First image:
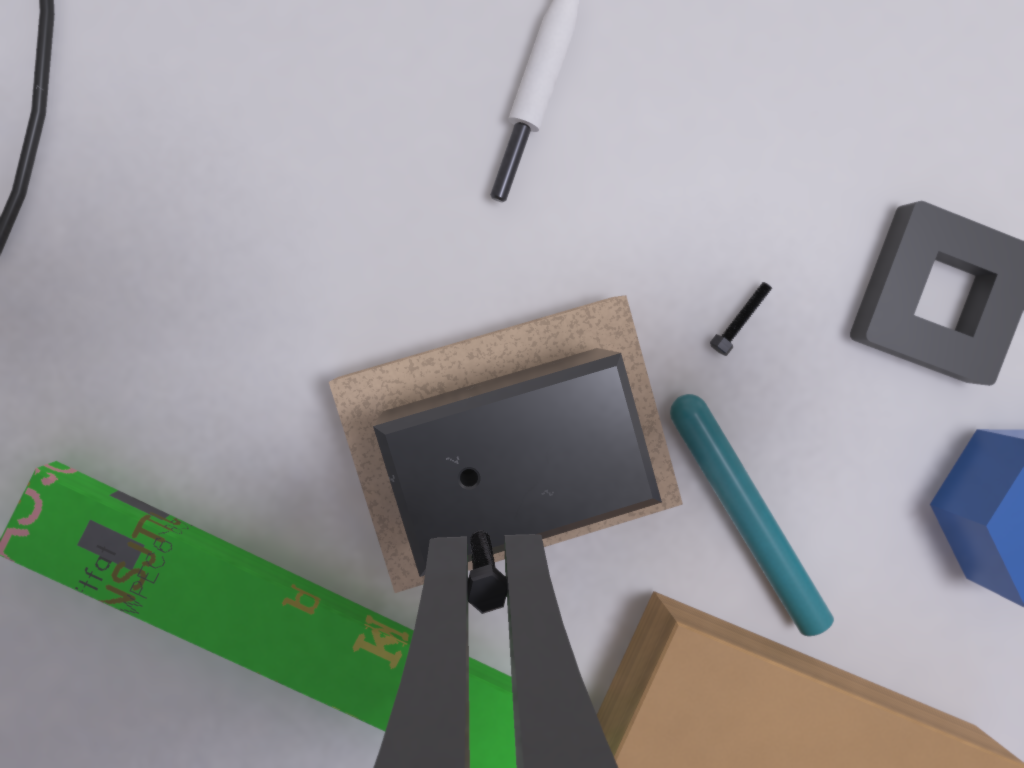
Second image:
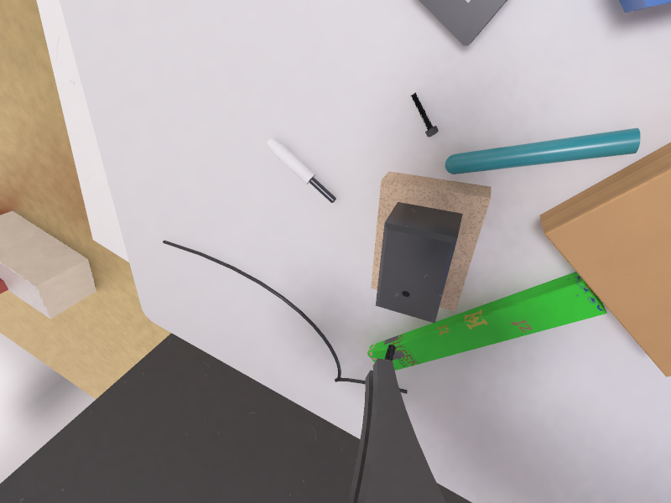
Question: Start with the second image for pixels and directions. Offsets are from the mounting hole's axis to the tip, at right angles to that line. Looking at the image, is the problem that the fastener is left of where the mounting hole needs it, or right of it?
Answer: It's right of it.

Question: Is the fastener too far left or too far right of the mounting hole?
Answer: right

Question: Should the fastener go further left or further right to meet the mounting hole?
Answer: left
